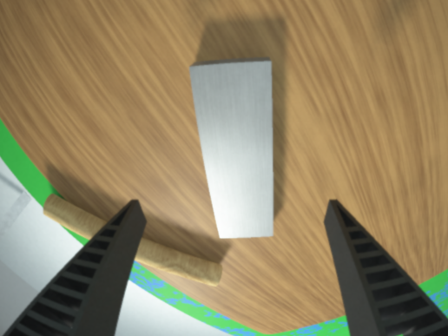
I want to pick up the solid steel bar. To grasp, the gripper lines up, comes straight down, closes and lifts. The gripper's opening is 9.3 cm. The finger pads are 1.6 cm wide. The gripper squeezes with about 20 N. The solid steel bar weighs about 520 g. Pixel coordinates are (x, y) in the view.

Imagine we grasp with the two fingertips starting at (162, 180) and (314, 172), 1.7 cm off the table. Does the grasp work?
No.
